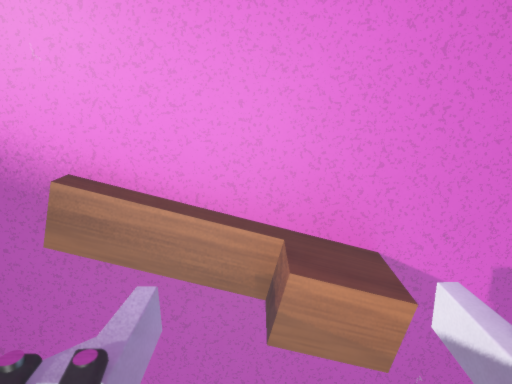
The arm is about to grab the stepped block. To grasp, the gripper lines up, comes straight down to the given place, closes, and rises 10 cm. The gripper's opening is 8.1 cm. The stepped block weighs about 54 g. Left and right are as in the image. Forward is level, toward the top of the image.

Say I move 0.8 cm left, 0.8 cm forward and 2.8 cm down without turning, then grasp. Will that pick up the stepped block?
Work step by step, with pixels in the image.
Open fingertips: (158, 246) and (379, 243)
Their height above the table: 2.7 cm
Way in: clear.
The fingers overlap it by 1.5 cm from their tips.
They only catch its edge, so the first finger pushes it aside.
Answer: No.

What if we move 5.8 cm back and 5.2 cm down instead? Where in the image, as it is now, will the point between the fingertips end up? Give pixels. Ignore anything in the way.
(281, 350)

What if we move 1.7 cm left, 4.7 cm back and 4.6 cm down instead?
(246, 337)

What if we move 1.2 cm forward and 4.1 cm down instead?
(286, 221)

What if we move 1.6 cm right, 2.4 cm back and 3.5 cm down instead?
(325, 308)

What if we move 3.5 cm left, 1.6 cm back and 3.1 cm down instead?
(199, 297)

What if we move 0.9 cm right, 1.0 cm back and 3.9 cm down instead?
(307, 274)

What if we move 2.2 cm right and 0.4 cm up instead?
(374, 316)
